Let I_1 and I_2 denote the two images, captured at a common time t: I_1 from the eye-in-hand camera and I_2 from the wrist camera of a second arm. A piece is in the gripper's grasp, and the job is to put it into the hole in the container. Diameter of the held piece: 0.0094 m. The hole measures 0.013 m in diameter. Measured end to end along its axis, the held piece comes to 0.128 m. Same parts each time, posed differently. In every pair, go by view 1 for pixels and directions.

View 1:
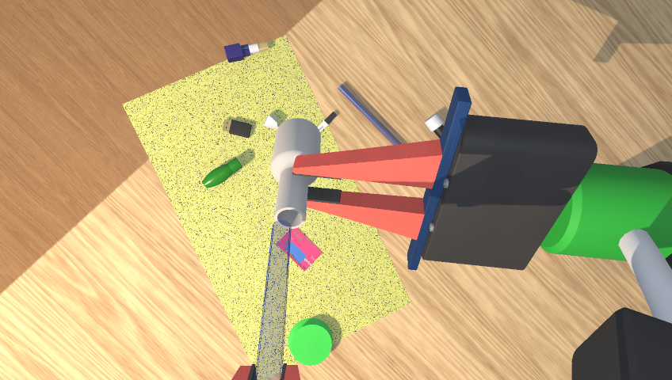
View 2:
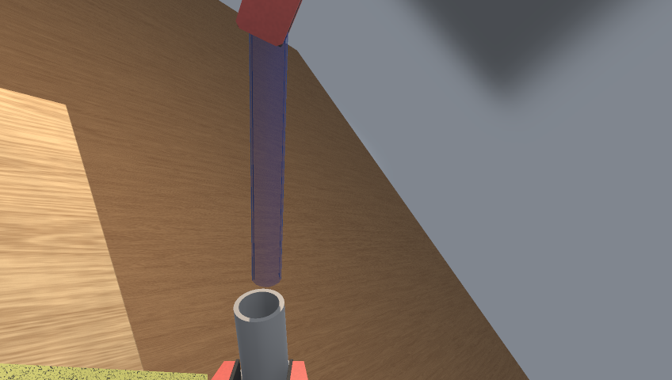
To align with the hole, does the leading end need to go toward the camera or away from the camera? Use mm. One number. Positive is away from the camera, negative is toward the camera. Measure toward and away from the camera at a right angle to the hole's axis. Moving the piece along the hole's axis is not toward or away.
+2.1

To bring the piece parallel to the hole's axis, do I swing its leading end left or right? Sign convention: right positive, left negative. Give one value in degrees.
+1

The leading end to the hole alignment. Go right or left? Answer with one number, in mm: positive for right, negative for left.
+3.6

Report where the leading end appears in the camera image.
[281, 226]

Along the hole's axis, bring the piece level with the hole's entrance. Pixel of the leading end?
[283, 214]

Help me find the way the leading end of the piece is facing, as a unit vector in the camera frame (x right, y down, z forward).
[-0.04, -0.63, 0.78]

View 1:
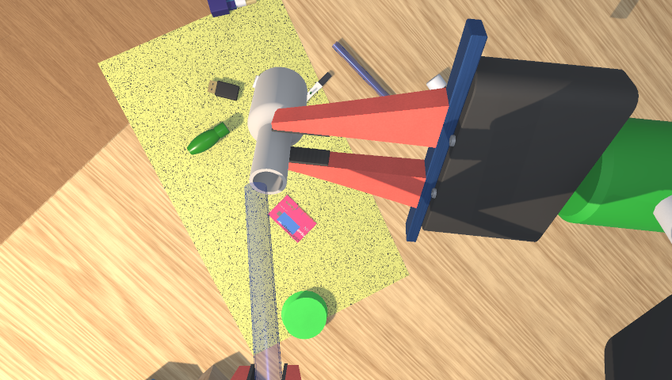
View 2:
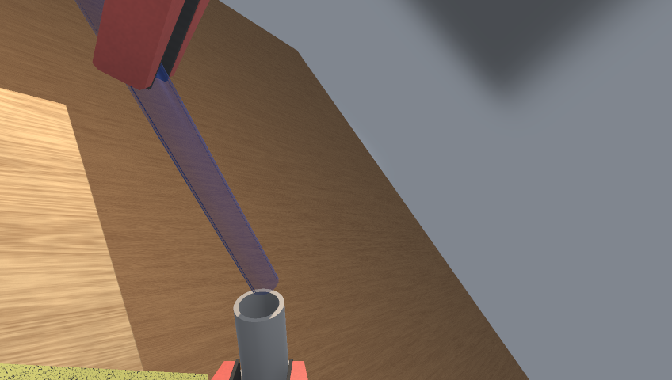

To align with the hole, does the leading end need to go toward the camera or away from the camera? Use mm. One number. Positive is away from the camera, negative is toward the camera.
+0.7

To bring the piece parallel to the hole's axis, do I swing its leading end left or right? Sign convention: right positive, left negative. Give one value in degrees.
+12

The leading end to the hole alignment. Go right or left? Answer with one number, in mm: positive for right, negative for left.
+4.8

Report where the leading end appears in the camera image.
[255, 186]

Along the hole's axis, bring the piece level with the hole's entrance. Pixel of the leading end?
[257, 179]

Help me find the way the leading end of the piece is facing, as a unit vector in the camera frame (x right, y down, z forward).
[-0.14, -0.90, 0.41]

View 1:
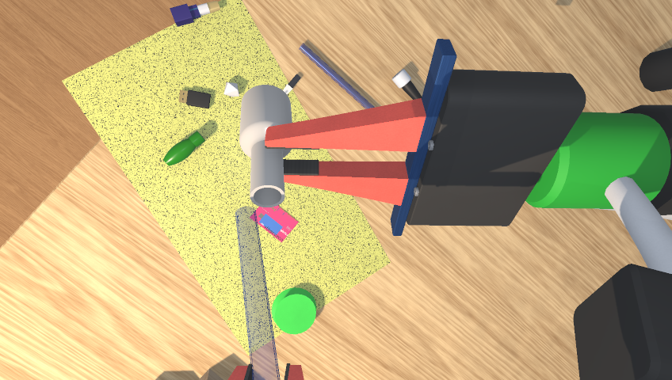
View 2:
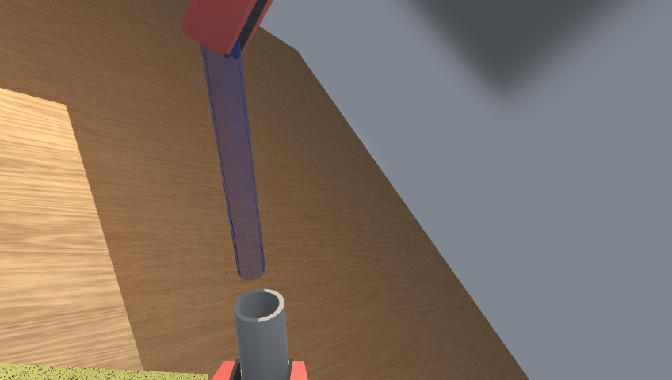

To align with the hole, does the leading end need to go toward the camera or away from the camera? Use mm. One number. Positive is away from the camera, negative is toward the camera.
-4.9

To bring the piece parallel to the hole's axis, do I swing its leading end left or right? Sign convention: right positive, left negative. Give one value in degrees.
+7

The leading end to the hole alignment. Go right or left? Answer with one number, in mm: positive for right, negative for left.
+10.0

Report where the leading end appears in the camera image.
[245, 212]

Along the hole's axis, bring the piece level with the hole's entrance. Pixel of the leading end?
[245, 203]

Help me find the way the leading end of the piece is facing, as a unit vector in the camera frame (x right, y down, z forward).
[-0.24, -0.73, 0.64]

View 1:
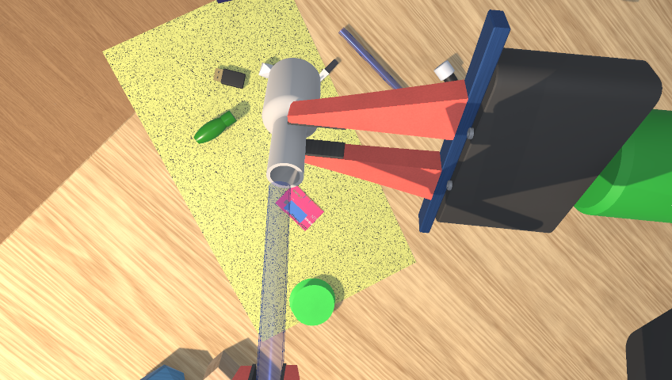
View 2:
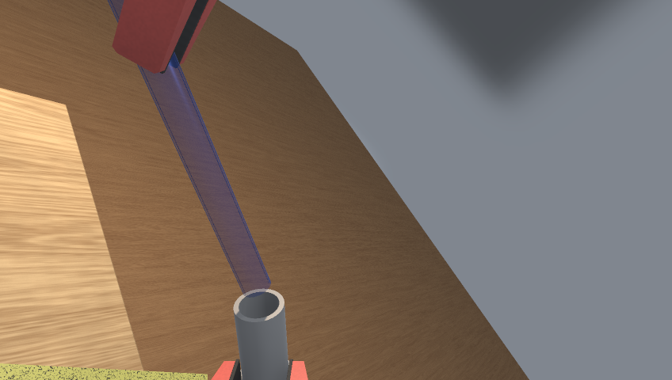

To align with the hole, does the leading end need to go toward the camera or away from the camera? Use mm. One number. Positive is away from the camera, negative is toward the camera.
-0.8

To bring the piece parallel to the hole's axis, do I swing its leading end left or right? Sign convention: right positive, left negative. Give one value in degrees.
+3

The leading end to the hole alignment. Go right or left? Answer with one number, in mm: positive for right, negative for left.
+1.8

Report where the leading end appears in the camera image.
[279, 186]

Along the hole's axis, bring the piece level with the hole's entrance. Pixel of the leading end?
[280, 176]

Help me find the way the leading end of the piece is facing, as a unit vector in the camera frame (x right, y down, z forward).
[-0.01, -0.90, 0.43]
